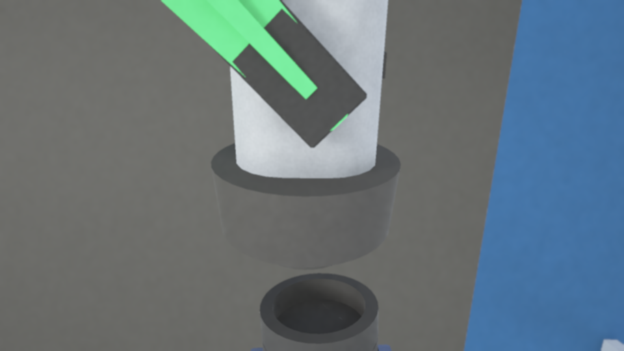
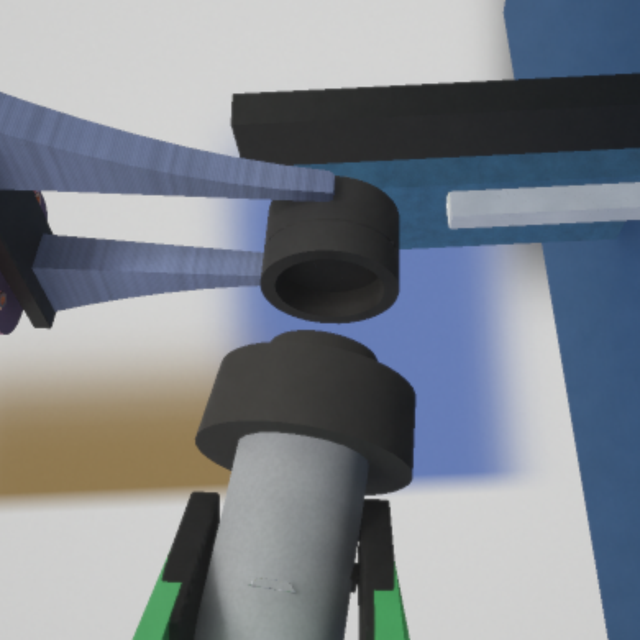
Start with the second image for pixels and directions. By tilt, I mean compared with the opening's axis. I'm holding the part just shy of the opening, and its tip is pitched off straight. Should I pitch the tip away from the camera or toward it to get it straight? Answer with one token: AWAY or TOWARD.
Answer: AWAY
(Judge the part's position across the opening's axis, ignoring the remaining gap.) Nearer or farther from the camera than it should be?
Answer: nearer
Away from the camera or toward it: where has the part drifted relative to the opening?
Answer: Toward it
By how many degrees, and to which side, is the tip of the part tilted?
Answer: 6.6° to the right
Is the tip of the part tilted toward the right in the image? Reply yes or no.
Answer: yes
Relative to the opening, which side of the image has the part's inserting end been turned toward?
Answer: Right
